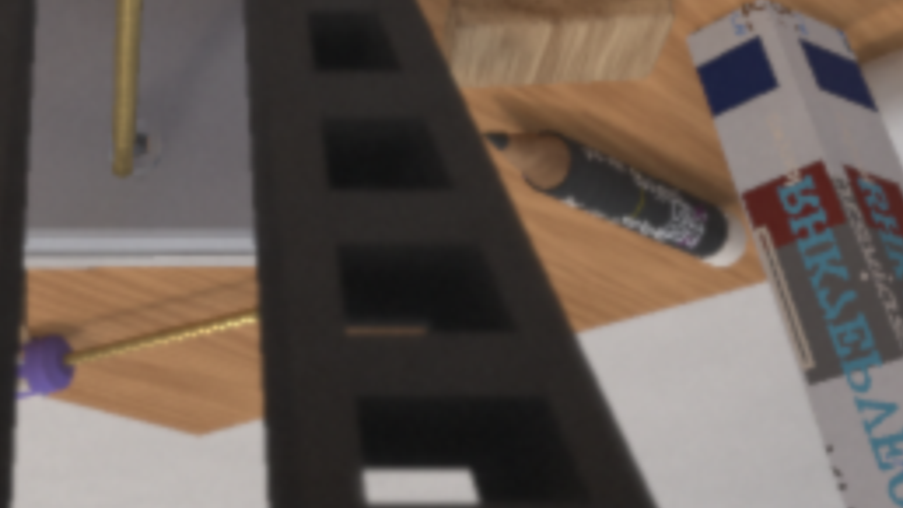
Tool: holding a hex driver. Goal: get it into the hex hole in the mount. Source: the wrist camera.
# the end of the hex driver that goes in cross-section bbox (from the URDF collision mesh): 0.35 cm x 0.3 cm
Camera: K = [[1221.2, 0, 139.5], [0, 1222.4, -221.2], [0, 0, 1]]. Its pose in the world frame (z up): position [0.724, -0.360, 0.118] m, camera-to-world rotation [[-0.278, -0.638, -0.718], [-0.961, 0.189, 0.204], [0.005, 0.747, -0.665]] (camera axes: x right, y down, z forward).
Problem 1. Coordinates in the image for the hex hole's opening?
[135, 143]

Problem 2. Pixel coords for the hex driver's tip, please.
[122, 168]

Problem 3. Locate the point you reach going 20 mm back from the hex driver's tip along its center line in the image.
[125, 103]

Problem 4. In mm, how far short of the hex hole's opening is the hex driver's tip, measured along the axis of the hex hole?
0.2 mm

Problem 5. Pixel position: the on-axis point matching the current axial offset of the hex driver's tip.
[135, 143]

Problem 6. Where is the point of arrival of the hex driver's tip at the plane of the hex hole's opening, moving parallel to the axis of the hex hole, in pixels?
[122, 169]

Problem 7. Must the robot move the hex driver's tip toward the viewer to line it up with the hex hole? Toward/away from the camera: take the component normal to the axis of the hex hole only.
No

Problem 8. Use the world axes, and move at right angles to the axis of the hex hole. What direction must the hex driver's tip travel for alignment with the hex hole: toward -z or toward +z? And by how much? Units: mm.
4.2 mm -z

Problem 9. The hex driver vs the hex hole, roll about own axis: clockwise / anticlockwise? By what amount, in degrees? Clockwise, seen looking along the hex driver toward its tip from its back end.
Hard to tell from this view: probably between 31° clockwise and 8° anticlockwise. I'd look again from closer, or from another side.

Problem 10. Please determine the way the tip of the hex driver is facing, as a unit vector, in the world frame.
[-0.95, 0.31, 0.04]

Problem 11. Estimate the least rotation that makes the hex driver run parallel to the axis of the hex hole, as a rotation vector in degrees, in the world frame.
[-1, -2, 1]

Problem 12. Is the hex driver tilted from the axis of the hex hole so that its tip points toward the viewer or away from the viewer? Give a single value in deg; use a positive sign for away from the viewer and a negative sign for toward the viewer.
-2

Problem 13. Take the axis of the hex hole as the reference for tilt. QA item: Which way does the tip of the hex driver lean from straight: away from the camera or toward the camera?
The tip leans 2° toward the camera.
